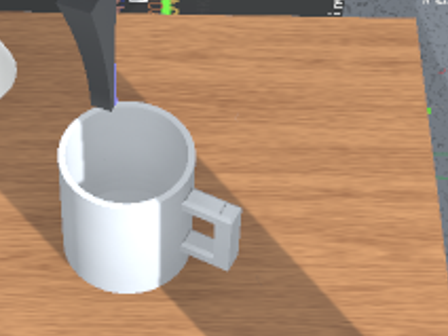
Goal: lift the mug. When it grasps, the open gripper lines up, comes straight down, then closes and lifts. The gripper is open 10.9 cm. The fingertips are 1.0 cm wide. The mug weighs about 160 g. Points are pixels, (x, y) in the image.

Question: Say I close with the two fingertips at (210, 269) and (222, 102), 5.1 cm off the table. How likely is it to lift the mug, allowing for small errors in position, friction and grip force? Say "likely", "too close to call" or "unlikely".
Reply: likely
